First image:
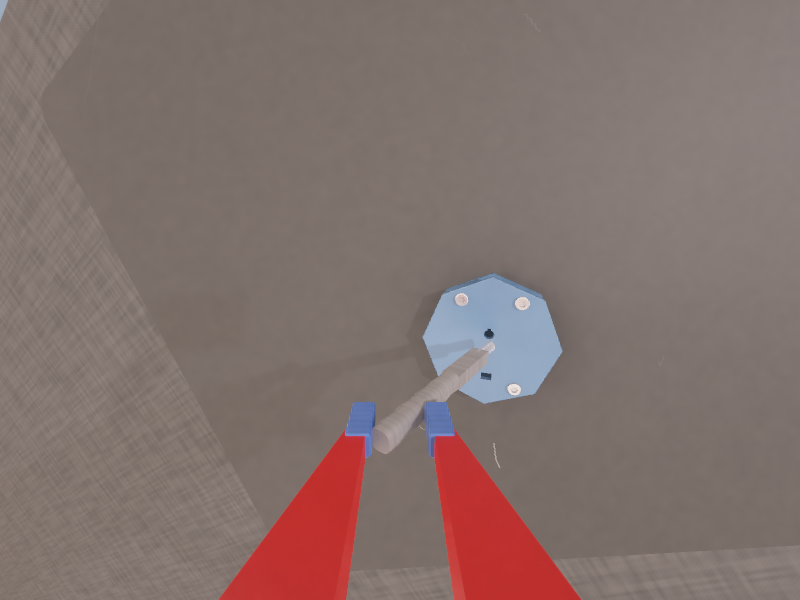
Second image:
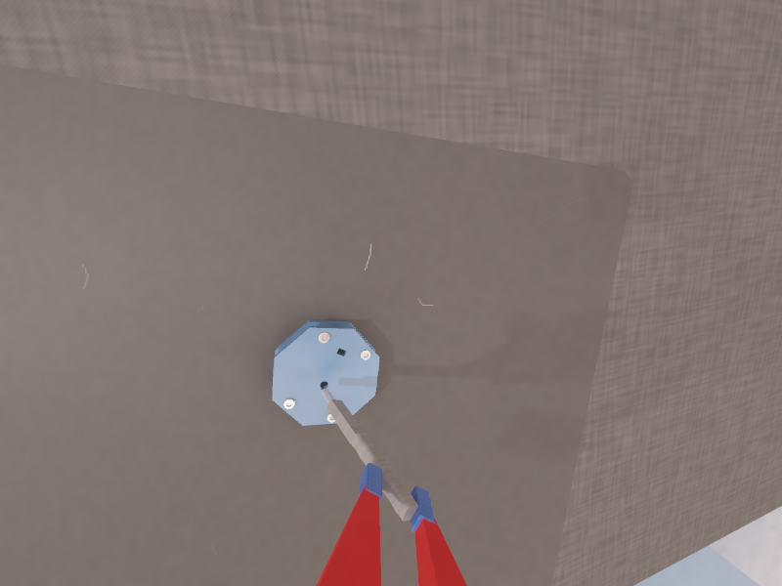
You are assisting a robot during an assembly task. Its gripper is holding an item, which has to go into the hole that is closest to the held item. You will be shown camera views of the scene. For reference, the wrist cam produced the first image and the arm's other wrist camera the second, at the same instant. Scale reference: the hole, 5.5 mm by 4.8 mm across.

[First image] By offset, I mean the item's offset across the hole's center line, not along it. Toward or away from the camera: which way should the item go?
Toward the camera
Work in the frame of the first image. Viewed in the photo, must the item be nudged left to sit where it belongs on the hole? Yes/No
Yes
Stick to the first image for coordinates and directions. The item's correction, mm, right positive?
-1 mm
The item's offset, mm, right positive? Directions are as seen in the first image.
1 mm
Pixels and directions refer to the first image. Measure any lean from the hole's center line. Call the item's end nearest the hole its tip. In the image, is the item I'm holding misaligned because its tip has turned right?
Yes
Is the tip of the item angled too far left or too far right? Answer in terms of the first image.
Too far right
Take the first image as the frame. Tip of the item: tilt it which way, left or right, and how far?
20° to the left
